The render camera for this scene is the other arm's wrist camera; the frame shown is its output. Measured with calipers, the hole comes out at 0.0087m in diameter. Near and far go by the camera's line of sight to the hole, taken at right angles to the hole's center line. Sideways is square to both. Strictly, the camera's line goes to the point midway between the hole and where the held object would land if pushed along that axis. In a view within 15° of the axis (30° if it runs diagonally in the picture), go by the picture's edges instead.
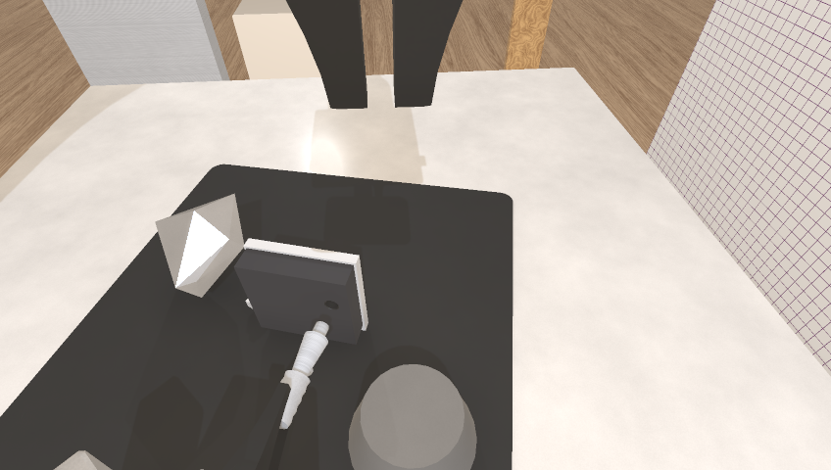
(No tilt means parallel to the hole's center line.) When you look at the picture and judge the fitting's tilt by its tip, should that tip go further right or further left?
The tip should go further left.
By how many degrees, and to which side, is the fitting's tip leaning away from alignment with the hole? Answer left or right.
3 degrees, right
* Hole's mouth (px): (331, 305)
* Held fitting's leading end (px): (322, 325)
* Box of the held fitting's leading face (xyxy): [316, 321, 328, 329]
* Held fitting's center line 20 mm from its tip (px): (308, 354)
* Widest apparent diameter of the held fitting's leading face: 13 px
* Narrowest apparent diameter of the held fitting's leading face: 7 px
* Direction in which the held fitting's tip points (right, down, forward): [0.24, -0.66, 0.71]
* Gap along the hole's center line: 15.4 mm
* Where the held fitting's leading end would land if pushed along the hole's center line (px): (331, 304)
